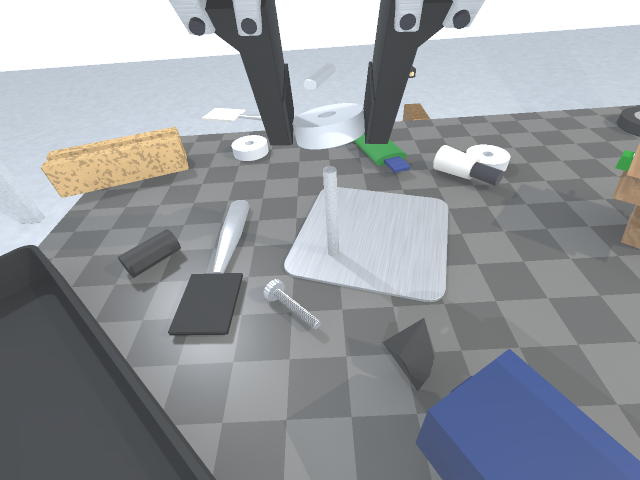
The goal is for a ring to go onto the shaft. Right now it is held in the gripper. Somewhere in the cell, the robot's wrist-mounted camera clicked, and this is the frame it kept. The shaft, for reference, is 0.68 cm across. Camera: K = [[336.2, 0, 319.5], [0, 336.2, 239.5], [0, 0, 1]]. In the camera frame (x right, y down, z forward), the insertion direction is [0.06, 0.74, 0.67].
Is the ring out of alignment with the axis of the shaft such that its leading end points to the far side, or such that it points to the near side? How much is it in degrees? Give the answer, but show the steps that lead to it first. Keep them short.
Leading end at [330, 135]
10 mm back along its center line: [326, 114]
If it were straight, that would be at [329, 114]
The difference has a component of 1.0 px to the far side
At about 0.88 px/mm, that's 1.0 / 0.88 = 1.1 mm
Its rear end leans asin(1.1 / 10) = 6° that way, so its leading end points to the near side
So: near side, 6°
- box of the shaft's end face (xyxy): [322, 166, 336, 173]
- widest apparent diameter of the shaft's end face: 14 px
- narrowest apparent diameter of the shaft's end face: 7 px
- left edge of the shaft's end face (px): [322, 170]
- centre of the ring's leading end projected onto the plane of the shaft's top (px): [332, 168]
